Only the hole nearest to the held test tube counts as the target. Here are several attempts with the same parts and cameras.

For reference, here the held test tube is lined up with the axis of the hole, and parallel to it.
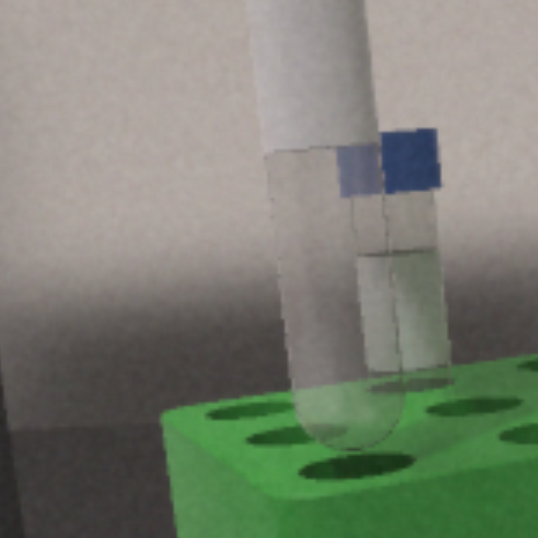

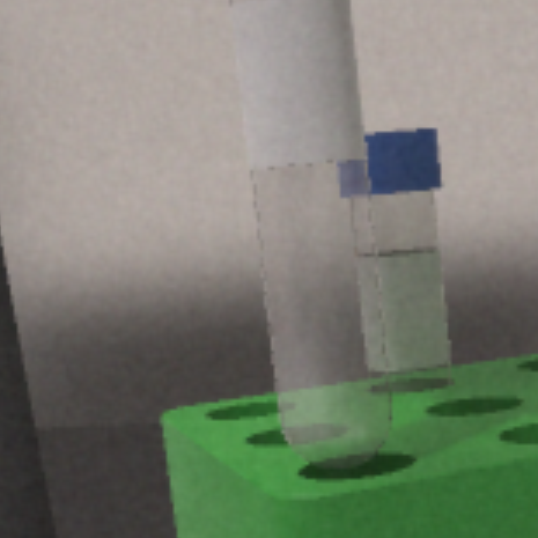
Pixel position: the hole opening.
(357, 466)
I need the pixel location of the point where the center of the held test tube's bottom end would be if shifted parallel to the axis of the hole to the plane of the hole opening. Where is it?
(343, 470)

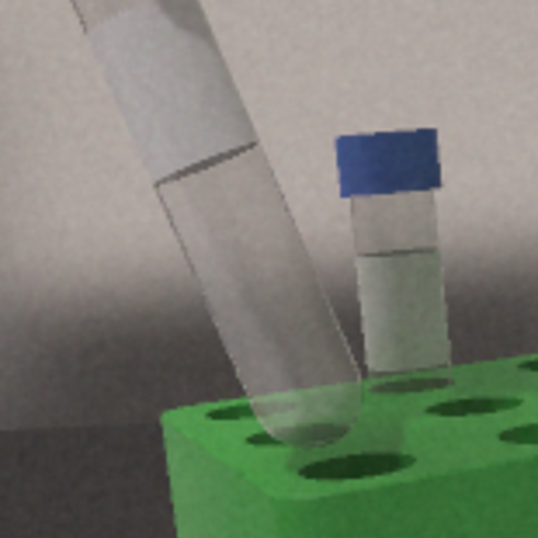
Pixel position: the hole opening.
(357, 466)
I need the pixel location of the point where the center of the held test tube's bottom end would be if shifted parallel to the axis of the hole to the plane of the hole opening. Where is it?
(332, 468)
